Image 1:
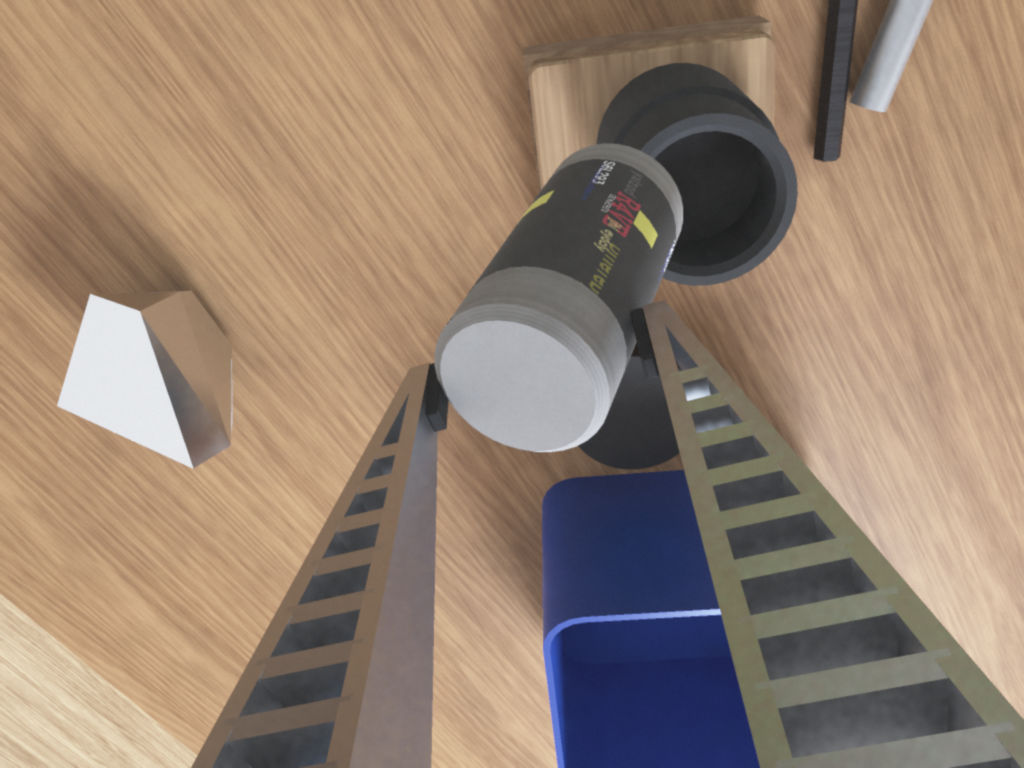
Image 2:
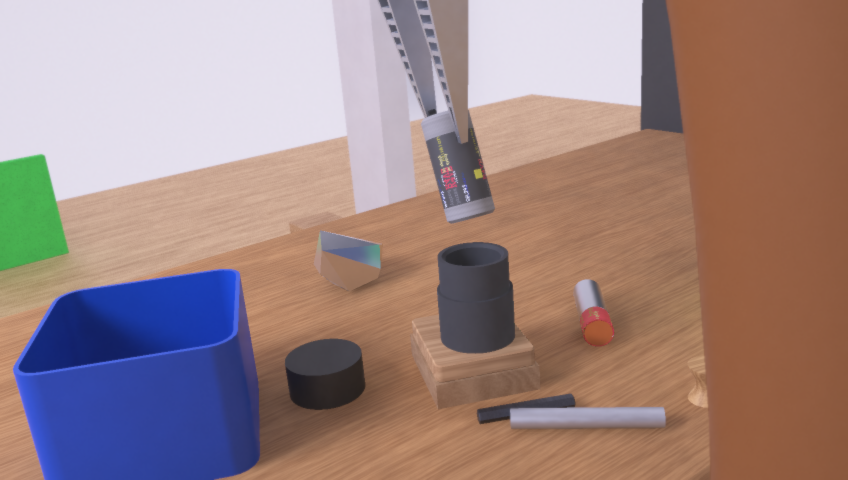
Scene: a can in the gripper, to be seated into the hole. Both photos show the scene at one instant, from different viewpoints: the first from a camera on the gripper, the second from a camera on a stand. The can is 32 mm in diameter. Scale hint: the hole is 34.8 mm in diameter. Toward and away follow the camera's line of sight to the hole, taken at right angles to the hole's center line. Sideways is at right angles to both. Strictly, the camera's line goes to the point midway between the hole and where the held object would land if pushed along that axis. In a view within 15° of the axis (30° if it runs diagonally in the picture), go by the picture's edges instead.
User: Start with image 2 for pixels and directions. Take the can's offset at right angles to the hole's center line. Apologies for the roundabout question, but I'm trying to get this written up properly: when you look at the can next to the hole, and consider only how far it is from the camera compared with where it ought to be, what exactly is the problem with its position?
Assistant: It's too far from the camera
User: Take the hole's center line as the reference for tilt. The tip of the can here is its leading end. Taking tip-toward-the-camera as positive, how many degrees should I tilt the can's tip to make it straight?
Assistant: -17 degrees
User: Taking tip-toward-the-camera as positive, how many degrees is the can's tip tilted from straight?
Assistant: 17 degrees
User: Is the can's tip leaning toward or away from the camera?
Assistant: It's leaning toward the camera.
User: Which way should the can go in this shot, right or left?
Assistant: It should go left.
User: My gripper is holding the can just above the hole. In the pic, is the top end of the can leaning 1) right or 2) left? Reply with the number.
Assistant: 2
